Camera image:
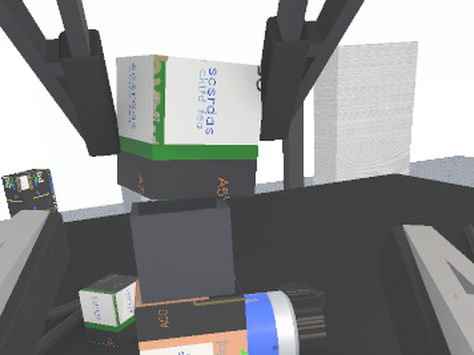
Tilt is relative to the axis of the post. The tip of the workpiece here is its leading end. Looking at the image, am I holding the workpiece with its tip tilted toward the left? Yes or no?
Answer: Yes
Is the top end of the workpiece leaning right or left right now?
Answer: Right
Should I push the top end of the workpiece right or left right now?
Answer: Left
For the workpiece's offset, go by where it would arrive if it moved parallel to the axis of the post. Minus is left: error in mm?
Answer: 2 mm
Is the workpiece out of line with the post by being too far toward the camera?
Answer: No
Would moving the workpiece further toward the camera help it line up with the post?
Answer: Yes
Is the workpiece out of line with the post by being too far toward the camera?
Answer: No
